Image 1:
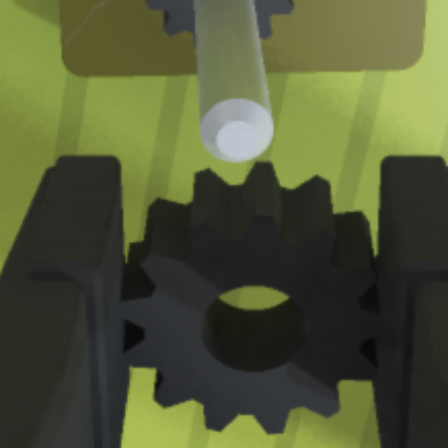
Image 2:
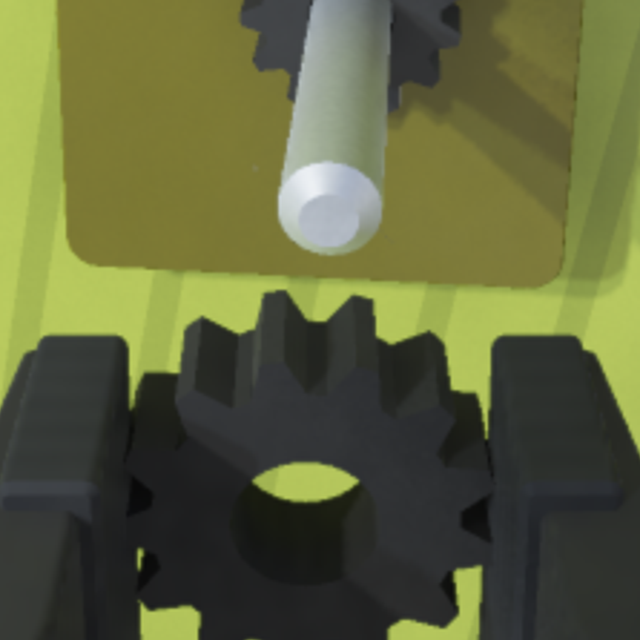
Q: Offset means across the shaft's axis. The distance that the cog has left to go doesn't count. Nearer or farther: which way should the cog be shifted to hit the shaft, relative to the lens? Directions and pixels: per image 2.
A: Nearer

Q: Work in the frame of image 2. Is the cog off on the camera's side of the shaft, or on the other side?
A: the other side

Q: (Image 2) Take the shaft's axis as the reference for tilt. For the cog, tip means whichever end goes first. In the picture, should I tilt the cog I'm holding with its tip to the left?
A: No

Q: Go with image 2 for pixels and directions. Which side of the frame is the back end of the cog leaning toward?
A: Right
